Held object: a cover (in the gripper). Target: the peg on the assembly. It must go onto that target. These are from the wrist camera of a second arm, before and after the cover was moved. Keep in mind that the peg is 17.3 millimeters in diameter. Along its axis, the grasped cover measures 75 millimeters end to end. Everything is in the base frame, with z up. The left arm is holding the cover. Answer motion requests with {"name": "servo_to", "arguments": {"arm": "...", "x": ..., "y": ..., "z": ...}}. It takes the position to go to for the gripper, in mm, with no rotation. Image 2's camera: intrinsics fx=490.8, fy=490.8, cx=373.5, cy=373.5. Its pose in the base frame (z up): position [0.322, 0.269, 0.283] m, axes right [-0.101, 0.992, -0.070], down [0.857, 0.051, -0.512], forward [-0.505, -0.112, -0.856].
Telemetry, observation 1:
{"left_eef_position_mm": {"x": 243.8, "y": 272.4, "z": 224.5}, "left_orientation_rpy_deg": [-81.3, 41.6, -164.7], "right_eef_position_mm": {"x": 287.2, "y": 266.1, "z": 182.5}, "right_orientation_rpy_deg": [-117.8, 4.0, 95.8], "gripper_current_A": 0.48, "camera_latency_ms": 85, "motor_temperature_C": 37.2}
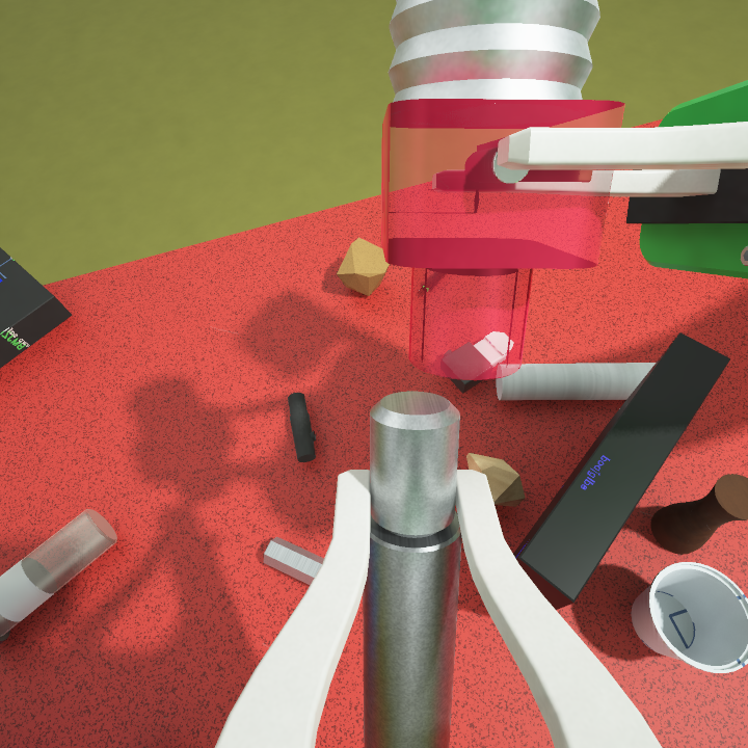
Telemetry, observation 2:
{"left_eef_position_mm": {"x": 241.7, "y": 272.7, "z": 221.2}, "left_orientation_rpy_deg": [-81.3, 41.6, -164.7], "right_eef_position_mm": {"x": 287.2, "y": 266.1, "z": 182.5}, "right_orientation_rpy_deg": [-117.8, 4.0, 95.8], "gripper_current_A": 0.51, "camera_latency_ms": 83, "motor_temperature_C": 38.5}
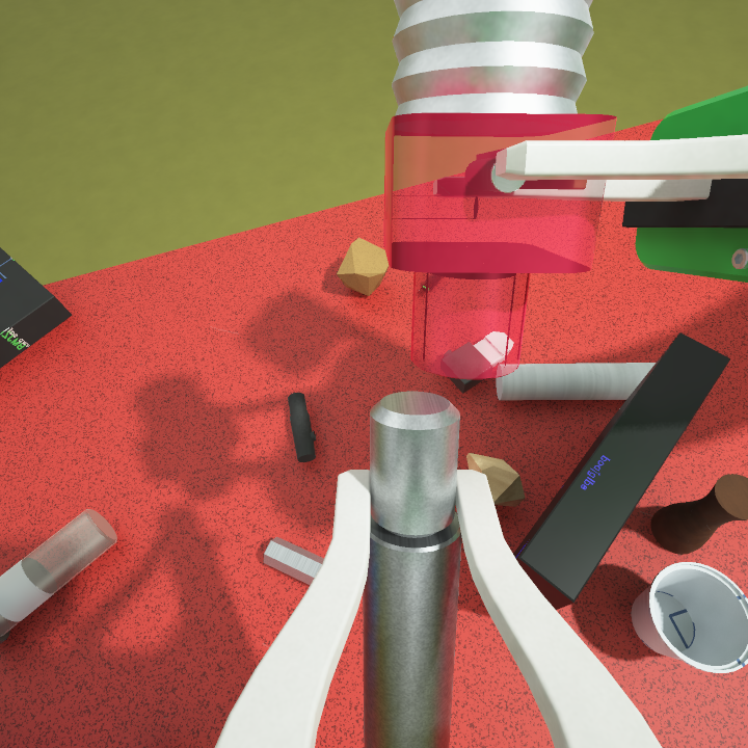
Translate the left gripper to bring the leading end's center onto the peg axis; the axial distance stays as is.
{"name": "servo_to", "arguments": {"arm": "left", "x": 253.7, "y": 262.9, "z": 232.0}}

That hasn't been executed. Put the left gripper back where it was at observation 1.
{"name": "servo_to", "arguments": {"arm": "left", "x": 243.8, "y": 272.4, "z": 224.5}}
